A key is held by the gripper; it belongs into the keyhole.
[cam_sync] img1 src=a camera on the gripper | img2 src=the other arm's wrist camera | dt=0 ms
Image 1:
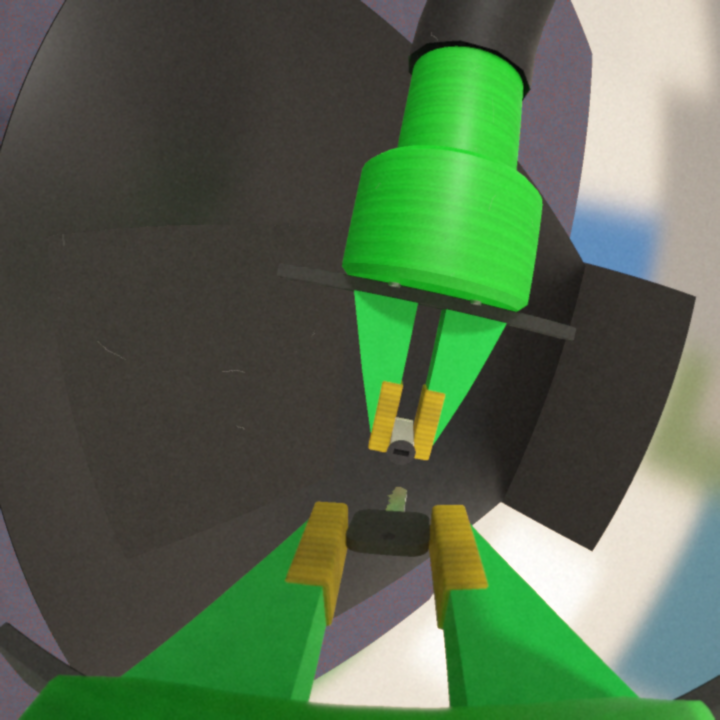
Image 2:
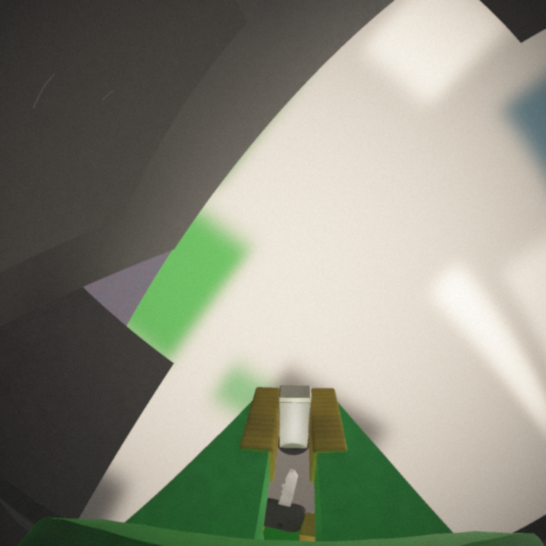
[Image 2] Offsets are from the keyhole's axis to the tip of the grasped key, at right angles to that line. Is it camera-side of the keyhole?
No.
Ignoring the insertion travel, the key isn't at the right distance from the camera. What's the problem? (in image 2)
It's too far from the camera.
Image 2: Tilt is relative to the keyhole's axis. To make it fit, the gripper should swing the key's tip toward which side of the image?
Left
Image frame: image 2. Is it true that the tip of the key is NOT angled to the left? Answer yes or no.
yes
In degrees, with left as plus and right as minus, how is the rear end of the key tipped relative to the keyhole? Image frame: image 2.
+7°
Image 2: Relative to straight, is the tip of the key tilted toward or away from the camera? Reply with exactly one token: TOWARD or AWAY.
AWAY
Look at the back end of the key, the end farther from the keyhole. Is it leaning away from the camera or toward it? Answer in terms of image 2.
Toward it
